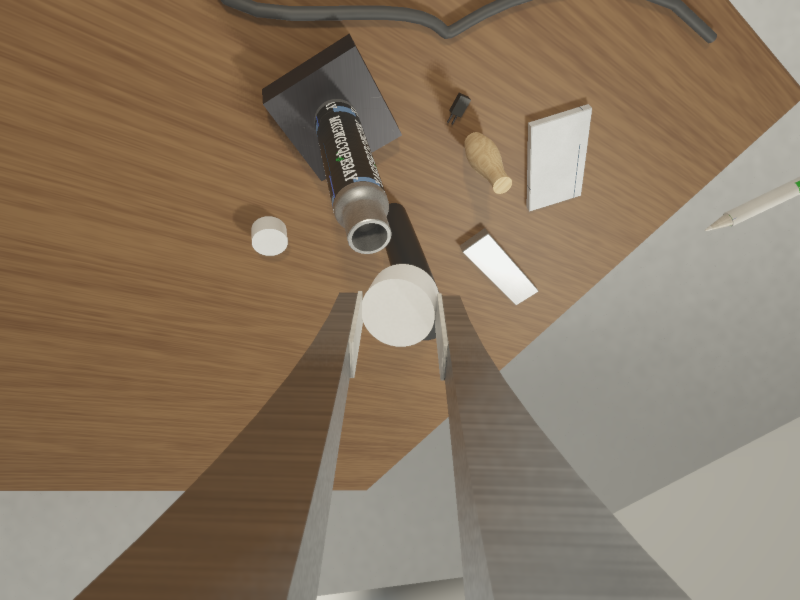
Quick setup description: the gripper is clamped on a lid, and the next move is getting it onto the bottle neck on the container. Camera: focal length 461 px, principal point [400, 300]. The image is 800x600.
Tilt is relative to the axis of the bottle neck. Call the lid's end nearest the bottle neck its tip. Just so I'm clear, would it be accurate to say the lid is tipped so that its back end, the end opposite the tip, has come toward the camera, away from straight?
Yes
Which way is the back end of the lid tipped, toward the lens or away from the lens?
Toward the lens
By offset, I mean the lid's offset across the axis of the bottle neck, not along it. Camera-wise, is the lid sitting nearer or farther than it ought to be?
nearer
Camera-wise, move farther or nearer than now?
Farther
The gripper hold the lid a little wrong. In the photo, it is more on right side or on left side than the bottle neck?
Right side
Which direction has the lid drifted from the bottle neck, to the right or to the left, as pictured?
It has drifted to the right.
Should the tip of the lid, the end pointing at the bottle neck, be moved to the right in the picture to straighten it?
No
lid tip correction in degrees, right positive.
-17
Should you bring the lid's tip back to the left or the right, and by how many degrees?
The left, 17°
